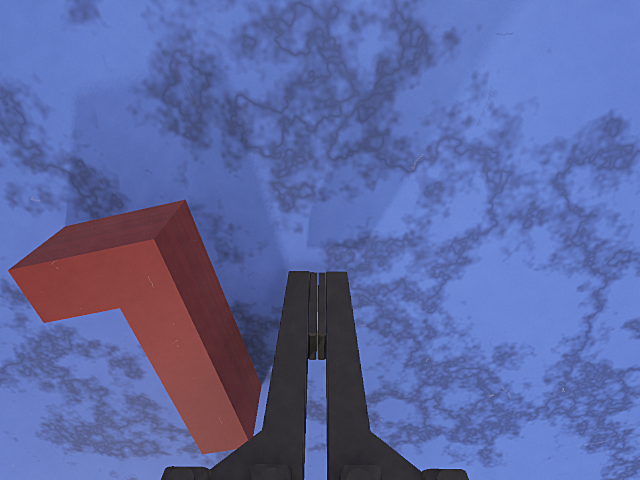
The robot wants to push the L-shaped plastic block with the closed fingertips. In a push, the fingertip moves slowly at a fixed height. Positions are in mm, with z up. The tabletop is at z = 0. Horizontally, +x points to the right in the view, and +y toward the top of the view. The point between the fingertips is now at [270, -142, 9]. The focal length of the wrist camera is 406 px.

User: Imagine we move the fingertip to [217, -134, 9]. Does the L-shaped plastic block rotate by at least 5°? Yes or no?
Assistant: Yes

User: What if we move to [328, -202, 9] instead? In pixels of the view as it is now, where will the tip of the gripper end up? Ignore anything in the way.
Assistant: [479, 423]

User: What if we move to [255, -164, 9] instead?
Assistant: [271, 340]

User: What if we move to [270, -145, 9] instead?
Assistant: [317, 293]
